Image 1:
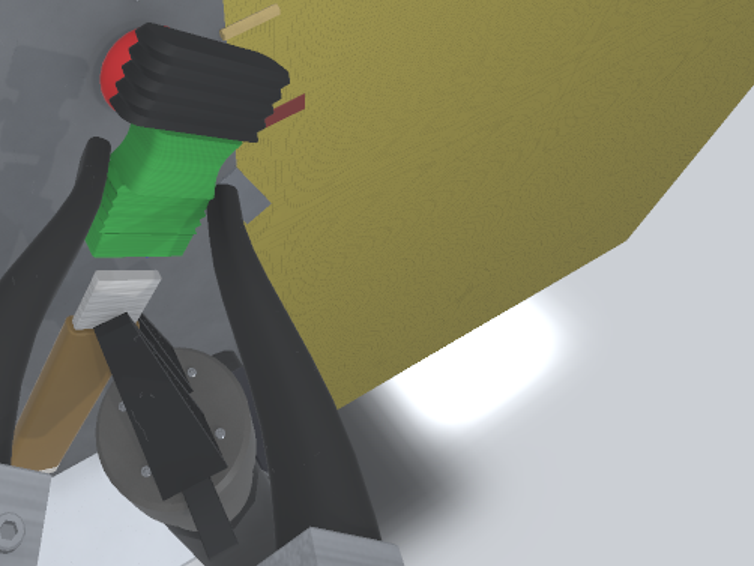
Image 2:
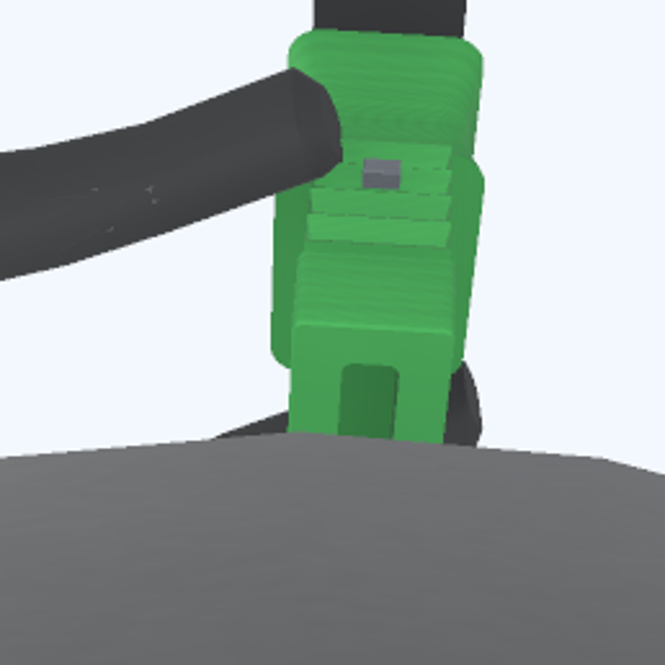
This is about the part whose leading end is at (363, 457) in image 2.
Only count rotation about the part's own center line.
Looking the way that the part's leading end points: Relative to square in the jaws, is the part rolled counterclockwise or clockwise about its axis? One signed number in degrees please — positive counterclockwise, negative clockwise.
+25

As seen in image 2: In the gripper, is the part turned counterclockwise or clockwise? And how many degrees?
clockwise, 25°

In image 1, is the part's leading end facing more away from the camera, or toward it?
away

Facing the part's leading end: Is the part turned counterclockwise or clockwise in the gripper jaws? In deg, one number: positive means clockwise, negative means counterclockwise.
+25
